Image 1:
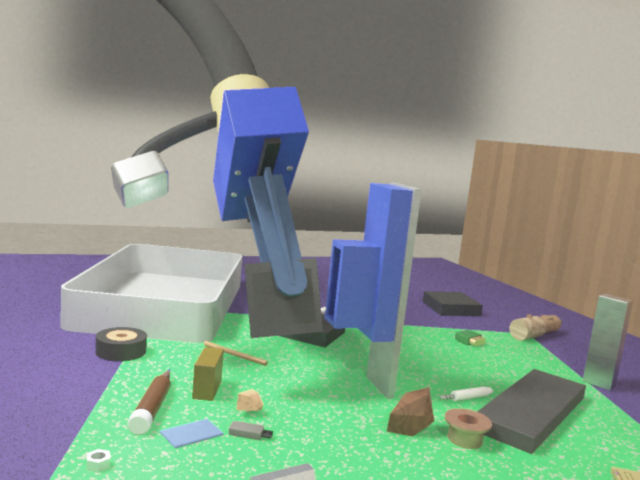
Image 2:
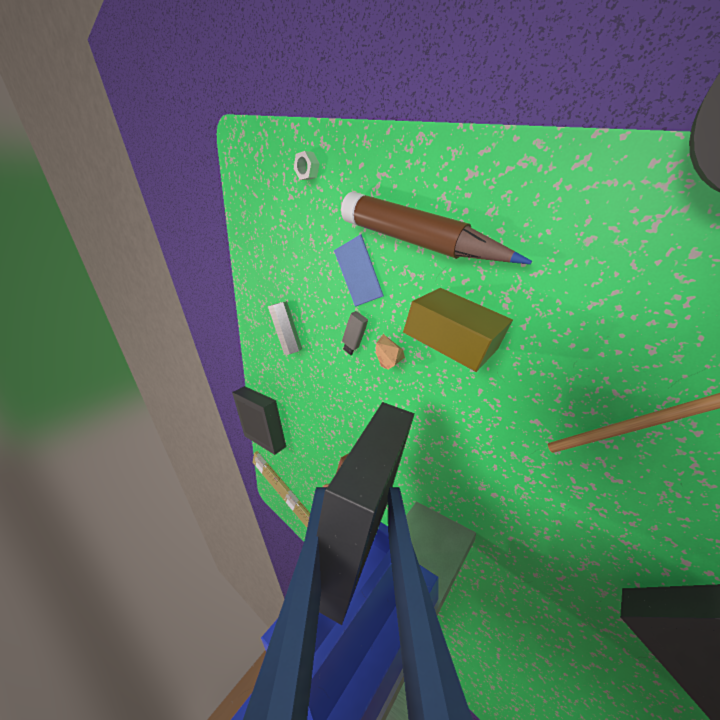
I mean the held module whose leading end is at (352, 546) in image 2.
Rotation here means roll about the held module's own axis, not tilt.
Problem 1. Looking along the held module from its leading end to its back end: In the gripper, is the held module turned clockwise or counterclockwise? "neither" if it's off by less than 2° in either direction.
Counterclockwise

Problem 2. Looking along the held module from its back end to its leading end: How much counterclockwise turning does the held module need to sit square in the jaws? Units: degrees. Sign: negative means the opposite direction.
21
